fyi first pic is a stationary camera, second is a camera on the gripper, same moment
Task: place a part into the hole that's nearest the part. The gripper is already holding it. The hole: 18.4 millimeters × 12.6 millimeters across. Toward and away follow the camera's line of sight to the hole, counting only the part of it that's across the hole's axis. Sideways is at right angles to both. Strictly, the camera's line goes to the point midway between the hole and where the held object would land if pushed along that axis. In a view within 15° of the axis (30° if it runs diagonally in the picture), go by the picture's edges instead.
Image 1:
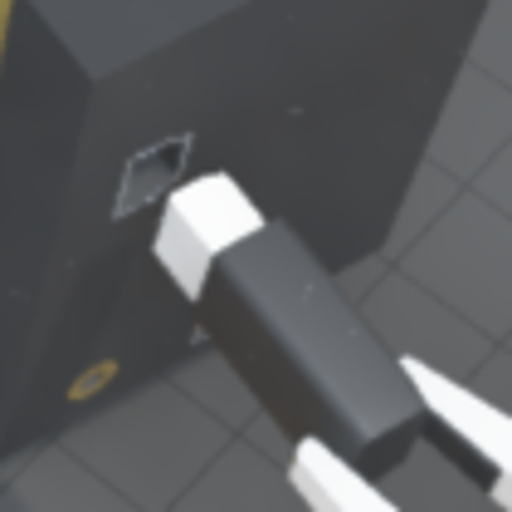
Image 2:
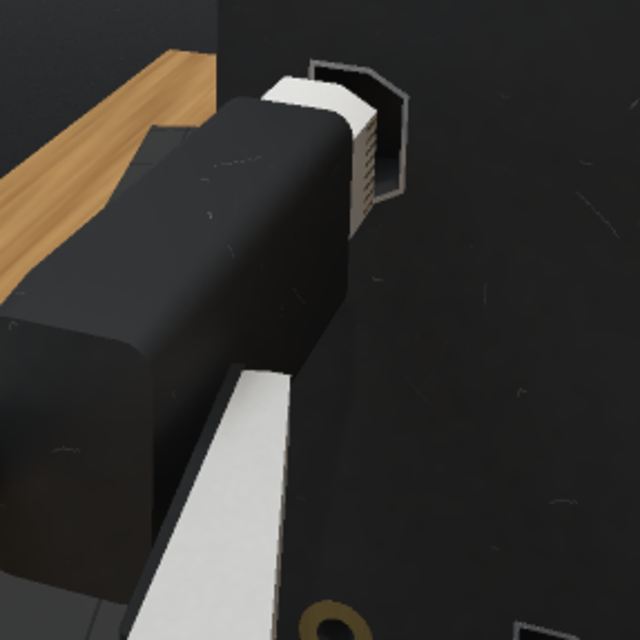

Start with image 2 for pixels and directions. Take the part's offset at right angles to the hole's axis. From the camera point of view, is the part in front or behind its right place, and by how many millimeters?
In front, 2.3 mm
